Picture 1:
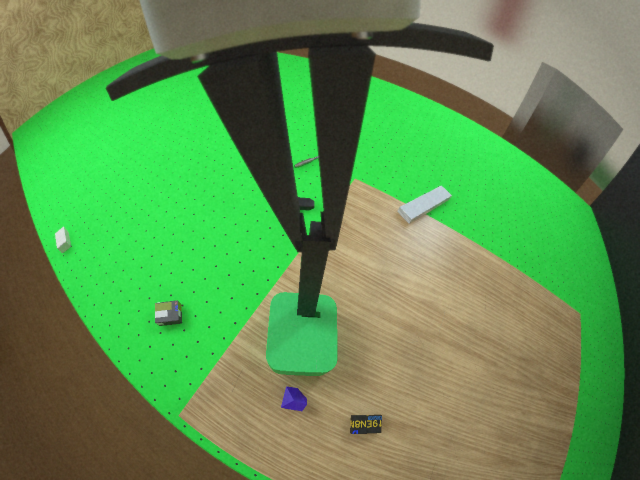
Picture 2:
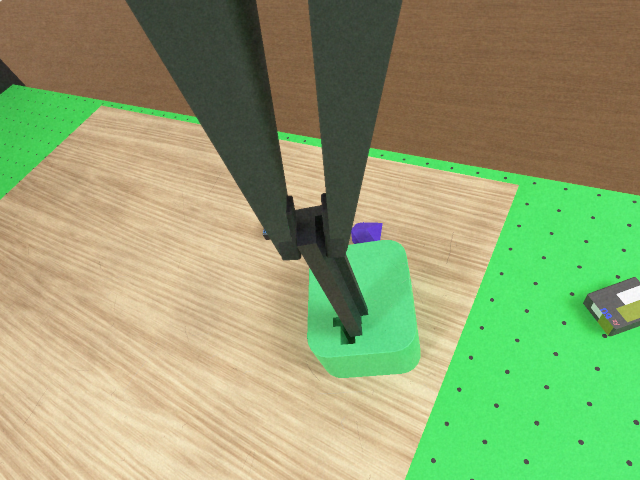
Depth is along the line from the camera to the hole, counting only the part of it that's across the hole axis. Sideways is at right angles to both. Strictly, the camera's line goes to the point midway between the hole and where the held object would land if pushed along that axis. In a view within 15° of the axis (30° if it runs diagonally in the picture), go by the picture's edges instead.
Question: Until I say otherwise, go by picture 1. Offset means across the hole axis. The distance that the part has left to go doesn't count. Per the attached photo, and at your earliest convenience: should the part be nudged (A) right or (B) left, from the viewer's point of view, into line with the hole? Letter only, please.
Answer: A

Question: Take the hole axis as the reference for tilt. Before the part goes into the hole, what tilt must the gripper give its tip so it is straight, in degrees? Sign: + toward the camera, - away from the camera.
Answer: -5°

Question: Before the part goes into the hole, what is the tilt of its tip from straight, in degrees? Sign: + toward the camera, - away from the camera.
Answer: +5°

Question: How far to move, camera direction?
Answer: 2.1 mm away from the camera.

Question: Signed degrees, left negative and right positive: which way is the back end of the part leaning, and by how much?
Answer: -2°

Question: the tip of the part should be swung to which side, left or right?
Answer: left

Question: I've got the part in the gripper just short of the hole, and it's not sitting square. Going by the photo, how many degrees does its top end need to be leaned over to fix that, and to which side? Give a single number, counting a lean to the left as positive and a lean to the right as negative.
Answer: -2°
